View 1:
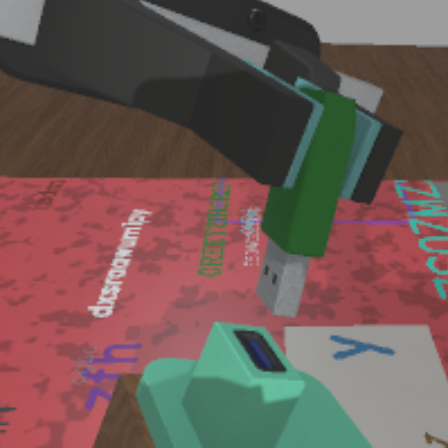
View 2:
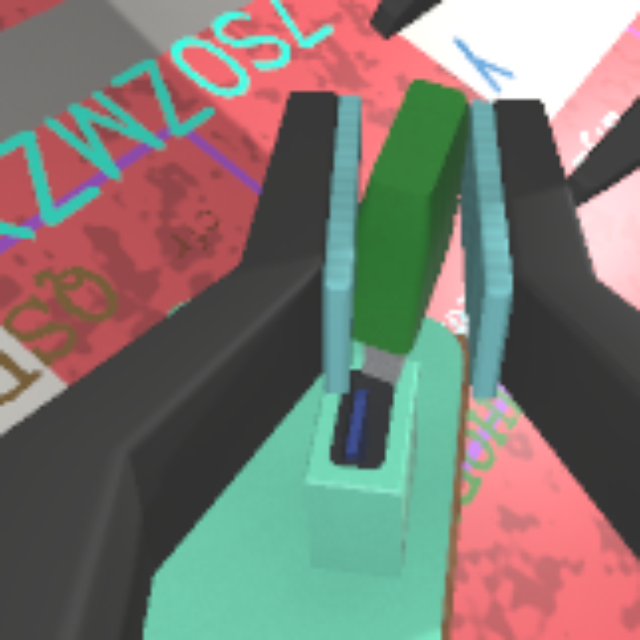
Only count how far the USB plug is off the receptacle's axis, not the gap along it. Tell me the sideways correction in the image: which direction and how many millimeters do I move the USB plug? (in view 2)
Left, 4 mm

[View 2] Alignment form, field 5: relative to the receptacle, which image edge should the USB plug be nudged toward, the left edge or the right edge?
Left edge

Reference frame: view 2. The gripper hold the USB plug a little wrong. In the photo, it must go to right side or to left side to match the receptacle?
Left side

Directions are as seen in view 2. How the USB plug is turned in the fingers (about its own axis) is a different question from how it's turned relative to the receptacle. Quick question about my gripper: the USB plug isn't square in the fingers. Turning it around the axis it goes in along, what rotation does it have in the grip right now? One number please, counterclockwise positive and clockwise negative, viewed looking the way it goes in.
-17.3°

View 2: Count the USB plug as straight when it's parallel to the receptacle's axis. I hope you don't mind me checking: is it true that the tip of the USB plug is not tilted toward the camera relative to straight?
Yes

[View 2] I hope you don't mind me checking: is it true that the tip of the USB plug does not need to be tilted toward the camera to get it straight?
No

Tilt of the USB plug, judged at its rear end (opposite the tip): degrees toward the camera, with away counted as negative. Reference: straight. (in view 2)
10.3°

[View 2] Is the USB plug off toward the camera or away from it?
away

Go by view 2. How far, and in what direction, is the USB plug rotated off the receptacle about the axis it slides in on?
11.0 degrees clockwise

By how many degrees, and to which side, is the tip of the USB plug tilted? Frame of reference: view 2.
3.3° to the left

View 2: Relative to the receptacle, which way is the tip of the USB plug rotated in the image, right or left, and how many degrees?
Left, 3.3 degrees

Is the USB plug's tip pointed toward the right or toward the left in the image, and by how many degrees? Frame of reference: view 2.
Toward the left, 3.3°
